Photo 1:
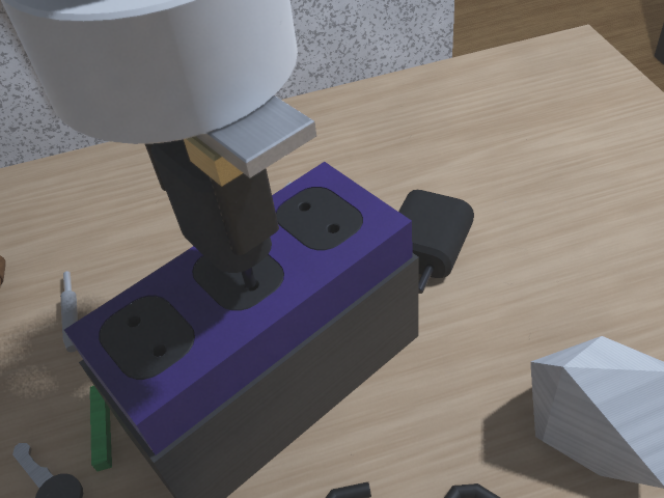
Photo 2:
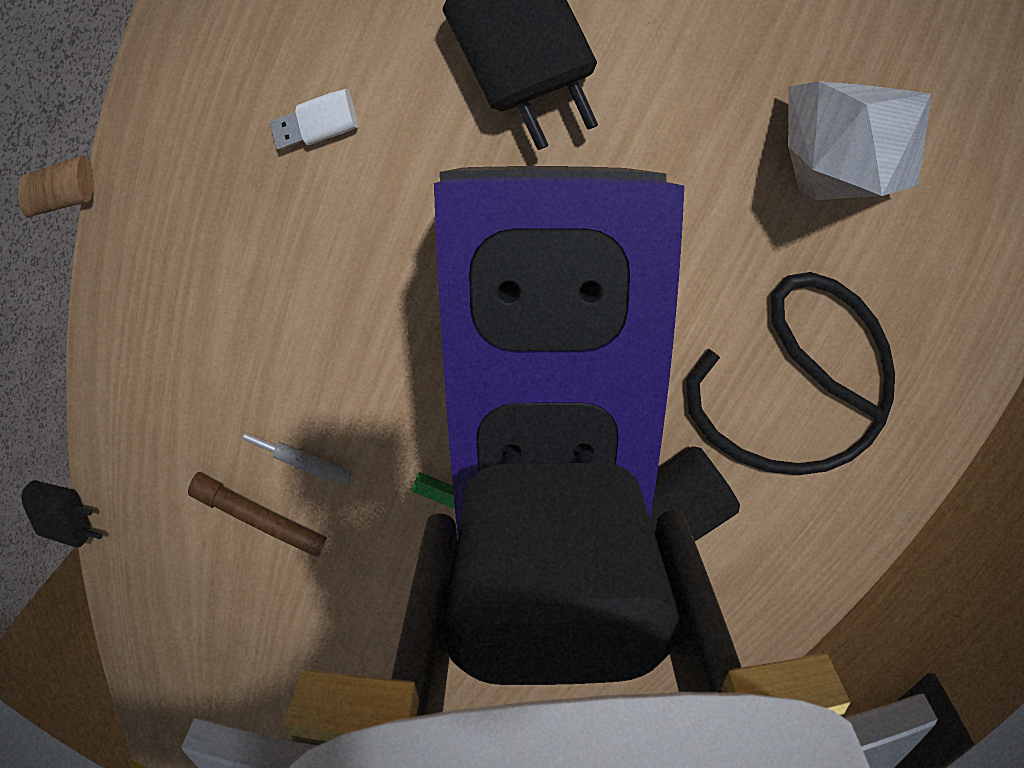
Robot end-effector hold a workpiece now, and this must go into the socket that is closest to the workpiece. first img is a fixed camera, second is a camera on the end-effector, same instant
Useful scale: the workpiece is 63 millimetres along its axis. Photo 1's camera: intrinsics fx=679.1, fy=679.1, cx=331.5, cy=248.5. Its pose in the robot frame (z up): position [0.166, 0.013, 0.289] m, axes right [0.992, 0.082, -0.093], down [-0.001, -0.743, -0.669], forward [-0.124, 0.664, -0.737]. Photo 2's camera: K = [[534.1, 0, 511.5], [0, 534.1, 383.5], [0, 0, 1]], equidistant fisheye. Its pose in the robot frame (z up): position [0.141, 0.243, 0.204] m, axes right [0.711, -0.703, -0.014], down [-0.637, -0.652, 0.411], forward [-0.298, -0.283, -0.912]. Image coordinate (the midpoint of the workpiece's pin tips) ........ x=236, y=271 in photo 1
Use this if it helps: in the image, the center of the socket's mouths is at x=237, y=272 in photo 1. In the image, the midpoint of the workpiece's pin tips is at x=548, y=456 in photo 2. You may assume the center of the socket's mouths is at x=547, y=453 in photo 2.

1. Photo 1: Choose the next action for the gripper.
It's lined up and straight, so guide it straight in.
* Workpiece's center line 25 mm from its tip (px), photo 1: x=223, y=228
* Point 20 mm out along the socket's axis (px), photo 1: x=227, y=238
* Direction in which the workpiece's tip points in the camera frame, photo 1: [0.10, 0.67, 0.74]
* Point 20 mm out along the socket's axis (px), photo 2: x=551, y=498
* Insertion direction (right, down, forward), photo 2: [0.01, -0.41, 0.91]
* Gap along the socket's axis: 1.1 mm
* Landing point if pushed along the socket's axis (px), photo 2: x=548, y=454
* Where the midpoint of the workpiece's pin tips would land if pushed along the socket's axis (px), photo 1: x=237, y=273
